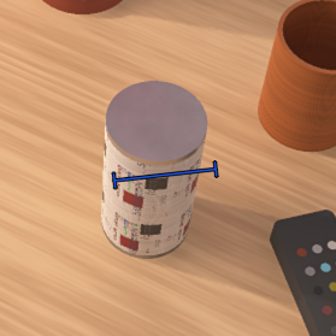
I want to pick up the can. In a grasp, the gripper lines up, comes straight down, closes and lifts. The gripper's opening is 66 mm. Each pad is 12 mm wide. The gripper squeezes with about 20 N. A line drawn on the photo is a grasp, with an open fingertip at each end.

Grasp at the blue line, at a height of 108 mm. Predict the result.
It slips out as the fingers close.
